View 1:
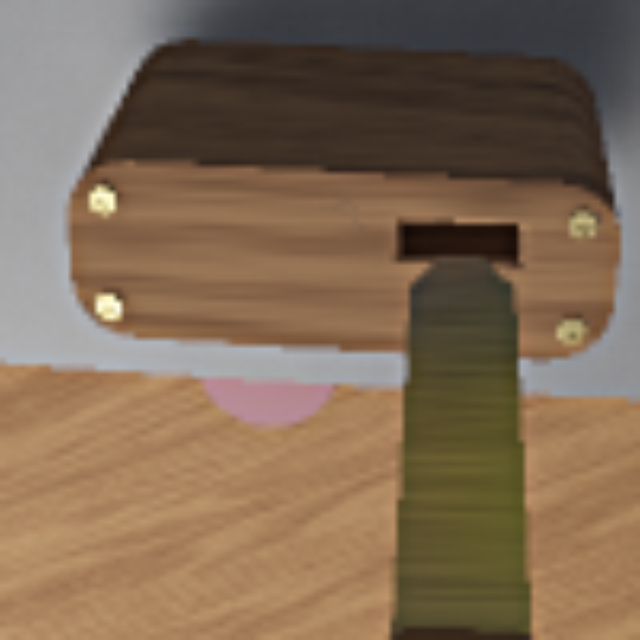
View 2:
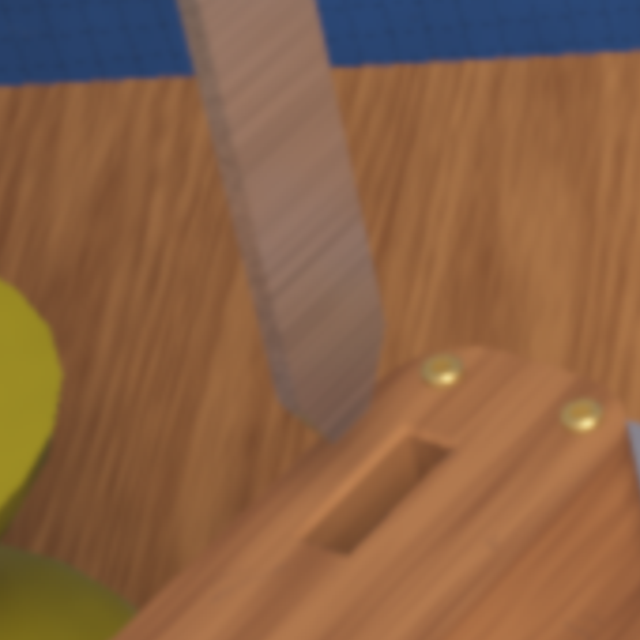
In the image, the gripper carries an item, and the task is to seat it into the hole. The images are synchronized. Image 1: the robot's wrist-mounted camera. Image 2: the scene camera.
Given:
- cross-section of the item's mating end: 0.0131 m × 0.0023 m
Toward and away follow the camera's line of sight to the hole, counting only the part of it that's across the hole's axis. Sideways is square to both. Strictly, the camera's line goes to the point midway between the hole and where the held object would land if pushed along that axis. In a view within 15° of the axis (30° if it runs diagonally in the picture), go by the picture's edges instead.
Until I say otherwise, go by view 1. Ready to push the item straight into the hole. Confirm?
Not yet. Tilt the item's tail end 3.6 degrees toward the viewer, pivoting on its leading end. Shift the item 1.4 mm away from the viewer. Then push it straight in.
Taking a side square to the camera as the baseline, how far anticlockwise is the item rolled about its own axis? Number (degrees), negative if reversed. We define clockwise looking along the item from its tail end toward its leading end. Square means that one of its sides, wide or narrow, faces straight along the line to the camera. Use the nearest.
-1.9
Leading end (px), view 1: (462, 260)
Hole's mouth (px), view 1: (460, 242)
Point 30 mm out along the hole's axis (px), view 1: (459, 361)
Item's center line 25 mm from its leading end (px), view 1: (462, 374)
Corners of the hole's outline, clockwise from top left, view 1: (401, 221), (522, 228), (519, 263), (399, 257)
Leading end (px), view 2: (347, 424)
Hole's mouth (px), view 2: (376, 488)
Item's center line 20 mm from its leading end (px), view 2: (309, 265)
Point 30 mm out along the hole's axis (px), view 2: (303, 247)
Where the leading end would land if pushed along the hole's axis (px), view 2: (365, 483)
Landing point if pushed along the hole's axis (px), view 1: (462, 233)
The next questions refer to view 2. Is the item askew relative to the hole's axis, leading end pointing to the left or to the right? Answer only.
Left
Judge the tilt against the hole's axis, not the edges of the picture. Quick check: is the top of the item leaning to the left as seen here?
No.
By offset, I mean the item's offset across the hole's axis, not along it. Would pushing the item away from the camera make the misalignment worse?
Yes
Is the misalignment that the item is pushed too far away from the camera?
Yes
